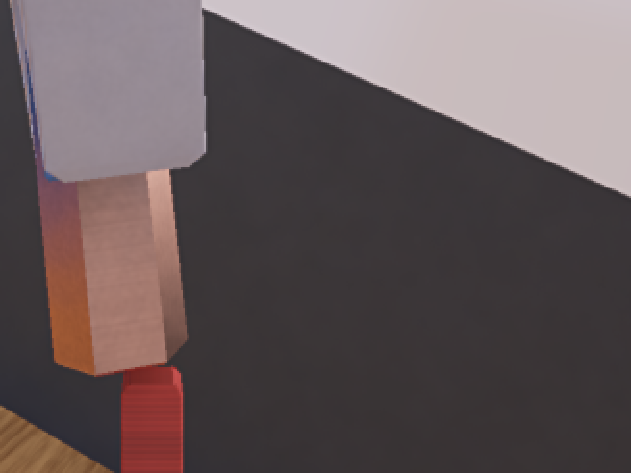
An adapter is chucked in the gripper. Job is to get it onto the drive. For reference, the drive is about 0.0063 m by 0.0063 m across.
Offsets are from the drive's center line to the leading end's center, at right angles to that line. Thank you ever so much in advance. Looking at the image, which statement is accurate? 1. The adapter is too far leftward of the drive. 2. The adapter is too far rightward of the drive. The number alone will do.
1
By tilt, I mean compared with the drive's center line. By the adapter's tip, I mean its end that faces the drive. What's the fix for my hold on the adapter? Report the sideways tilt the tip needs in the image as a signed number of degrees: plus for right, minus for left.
-6.2°
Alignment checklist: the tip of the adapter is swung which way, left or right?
right
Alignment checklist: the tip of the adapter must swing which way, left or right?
left
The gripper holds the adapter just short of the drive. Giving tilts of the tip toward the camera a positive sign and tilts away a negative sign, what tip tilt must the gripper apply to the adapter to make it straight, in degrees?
-1.8°
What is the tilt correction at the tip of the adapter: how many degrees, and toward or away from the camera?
1.8° away from the camera
